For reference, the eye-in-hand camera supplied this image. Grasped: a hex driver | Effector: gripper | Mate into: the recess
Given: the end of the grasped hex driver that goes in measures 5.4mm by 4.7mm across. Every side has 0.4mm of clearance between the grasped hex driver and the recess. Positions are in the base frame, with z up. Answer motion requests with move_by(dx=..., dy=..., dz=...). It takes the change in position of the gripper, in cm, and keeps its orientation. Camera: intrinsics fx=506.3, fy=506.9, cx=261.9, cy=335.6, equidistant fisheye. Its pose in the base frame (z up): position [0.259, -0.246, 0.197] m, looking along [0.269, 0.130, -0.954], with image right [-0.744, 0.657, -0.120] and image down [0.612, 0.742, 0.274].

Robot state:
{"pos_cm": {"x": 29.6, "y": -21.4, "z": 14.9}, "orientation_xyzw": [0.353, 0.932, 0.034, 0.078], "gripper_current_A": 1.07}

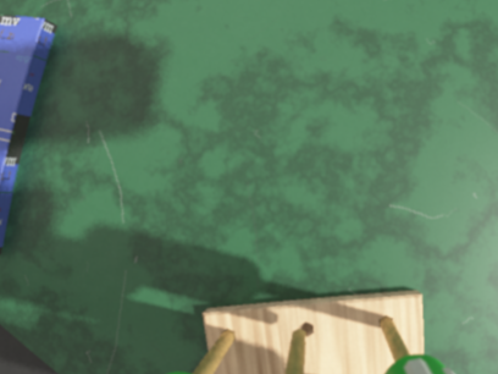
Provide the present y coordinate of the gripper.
-21.4 cm
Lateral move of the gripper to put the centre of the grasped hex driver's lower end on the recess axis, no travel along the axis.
move_by(dx=-0.1, dy=0.3, dz=0.0)
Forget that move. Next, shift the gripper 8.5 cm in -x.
move_by(dx=-8.5, dy=0.0, dz=0.0)
